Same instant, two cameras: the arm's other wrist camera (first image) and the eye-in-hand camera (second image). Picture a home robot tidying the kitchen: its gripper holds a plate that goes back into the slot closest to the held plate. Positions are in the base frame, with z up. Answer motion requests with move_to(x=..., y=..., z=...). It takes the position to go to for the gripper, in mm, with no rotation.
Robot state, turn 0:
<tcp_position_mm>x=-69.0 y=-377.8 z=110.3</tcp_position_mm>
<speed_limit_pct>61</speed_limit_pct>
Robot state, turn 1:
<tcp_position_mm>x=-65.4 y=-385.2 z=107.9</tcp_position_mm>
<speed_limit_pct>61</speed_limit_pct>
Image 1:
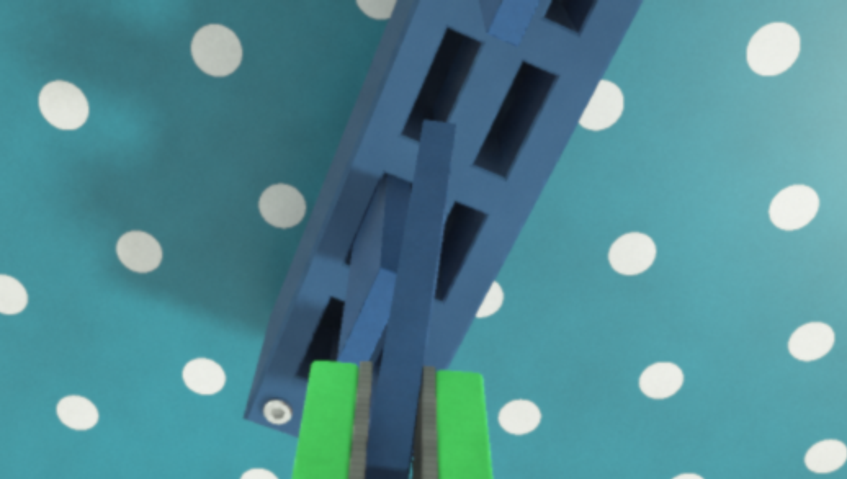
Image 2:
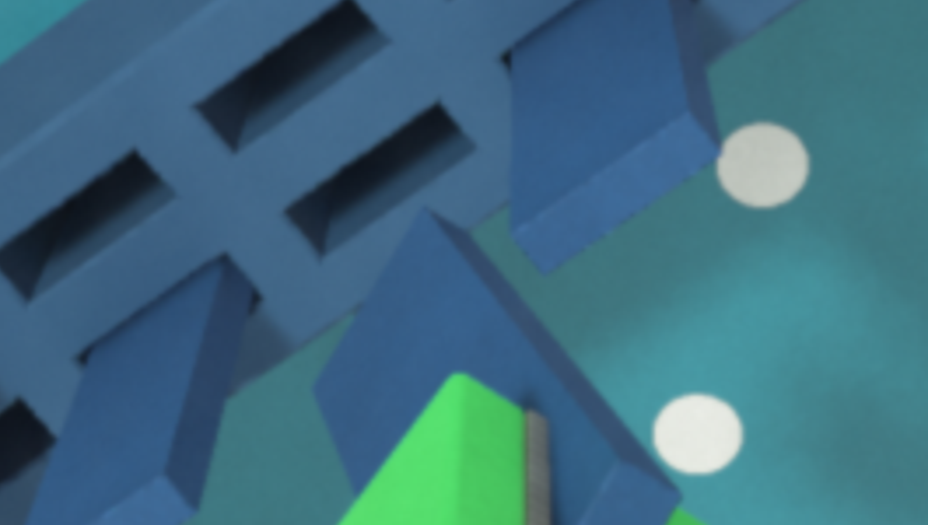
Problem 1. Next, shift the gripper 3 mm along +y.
move_to(x=-65.4, y=-382.2, z=107.9)

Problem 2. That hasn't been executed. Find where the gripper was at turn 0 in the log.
x=-69.0 y=-377.8 z=110.3

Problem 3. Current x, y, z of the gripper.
x=-65.4 y=-385.2 z=107.9
